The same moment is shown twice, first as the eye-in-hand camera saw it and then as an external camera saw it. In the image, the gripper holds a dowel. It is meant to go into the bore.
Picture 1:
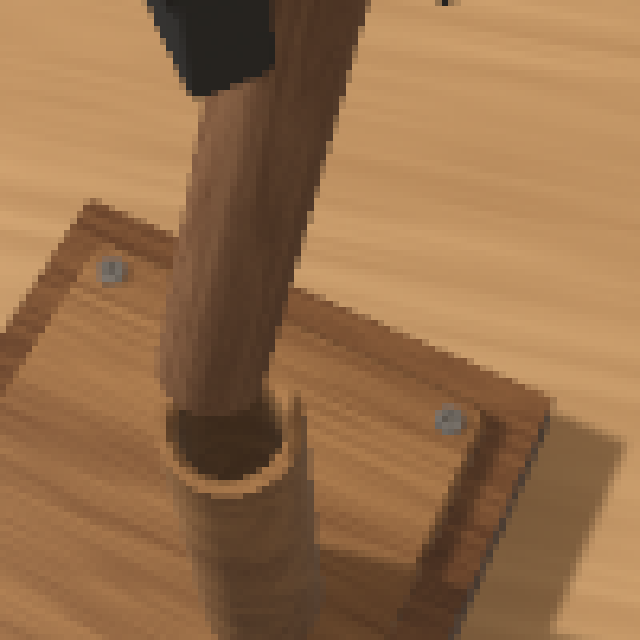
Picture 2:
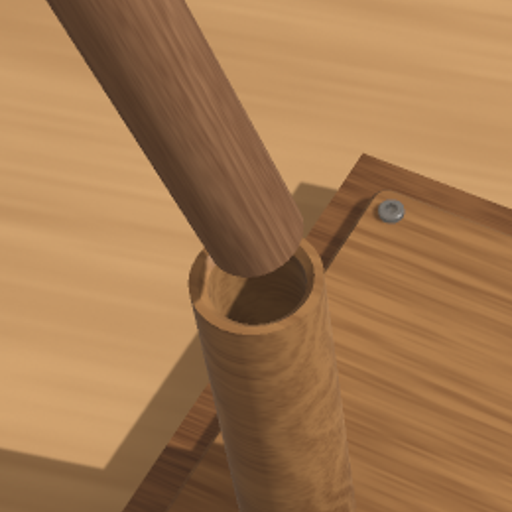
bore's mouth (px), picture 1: x=230, y=423
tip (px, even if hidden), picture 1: x=210, y=369
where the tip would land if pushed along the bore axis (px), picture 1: x=218, y=410
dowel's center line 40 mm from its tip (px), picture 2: x=153, y=62
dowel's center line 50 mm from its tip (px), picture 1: x=268, y=116

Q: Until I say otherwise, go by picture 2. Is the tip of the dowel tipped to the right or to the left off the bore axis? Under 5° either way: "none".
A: right

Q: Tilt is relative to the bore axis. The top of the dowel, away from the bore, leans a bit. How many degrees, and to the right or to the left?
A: 12° to the left

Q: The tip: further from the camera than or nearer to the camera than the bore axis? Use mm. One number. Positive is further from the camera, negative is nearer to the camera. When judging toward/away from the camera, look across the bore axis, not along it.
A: -2

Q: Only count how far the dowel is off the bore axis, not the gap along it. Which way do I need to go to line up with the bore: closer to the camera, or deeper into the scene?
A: Deeper into the scene.
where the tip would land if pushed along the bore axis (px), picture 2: x=266, y=288
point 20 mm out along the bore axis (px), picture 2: x=240, y=189
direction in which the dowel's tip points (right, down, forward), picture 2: [0.21, 0.46, 0.86]
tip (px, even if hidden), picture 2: x=257, y=236
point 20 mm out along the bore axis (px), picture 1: x=217, y=353

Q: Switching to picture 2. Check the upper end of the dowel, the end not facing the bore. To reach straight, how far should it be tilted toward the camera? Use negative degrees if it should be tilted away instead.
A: -3°

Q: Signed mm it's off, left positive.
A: -1 mm
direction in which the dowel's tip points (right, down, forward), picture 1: [-0.16, 0.66, 0.73]
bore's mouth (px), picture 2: x=256, y=278

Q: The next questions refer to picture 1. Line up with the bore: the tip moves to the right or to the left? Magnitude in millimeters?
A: right, 1 mm

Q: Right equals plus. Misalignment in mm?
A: -1 mm

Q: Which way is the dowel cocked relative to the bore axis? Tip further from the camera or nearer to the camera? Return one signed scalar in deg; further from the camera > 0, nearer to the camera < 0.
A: -3

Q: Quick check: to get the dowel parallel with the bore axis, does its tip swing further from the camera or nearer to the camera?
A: further
